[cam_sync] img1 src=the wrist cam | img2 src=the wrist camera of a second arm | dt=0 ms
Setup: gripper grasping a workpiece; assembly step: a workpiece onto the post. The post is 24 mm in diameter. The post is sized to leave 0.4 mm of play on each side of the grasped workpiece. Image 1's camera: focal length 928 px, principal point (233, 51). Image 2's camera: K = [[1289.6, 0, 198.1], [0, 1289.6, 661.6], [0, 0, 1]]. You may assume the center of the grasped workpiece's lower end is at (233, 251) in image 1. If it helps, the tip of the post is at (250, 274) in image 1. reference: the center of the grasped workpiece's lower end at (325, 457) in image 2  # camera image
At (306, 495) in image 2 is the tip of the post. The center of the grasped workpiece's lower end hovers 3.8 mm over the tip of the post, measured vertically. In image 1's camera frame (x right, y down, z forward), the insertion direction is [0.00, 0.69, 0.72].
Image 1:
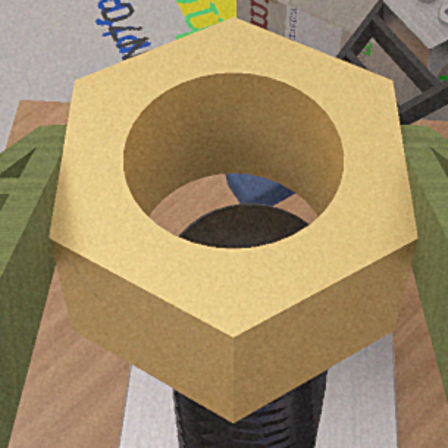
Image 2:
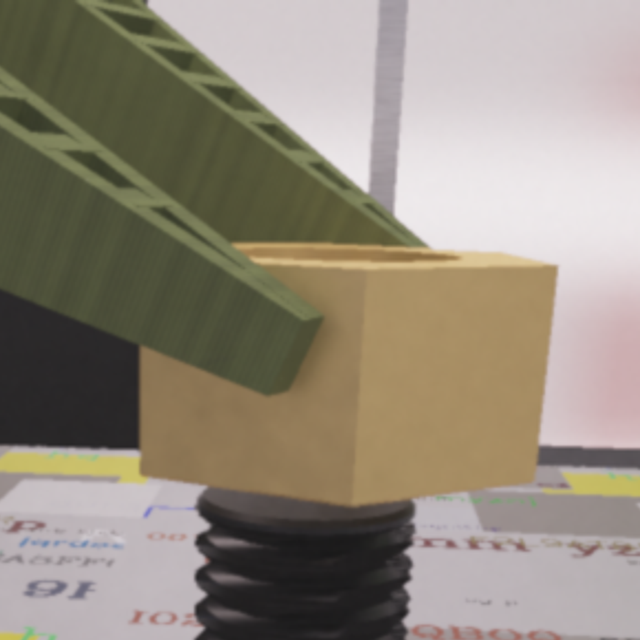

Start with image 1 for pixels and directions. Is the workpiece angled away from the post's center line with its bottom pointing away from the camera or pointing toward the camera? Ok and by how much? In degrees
0°
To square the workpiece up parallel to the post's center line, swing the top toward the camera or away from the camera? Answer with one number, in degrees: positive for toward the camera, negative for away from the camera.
0
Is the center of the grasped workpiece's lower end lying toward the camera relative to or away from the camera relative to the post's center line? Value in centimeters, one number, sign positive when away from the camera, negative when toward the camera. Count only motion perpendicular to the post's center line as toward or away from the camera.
0.10
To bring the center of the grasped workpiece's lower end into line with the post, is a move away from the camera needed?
No
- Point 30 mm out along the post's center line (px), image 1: (253, 128)
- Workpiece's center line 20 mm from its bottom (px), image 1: (233, 155)
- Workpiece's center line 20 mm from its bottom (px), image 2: (336, 258)
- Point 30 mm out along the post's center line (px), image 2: (320, 191)
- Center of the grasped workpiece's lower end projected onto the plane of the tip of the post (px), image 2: (323, 492)
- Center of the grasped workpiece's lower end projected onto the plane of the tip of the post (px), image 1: (233, 267)
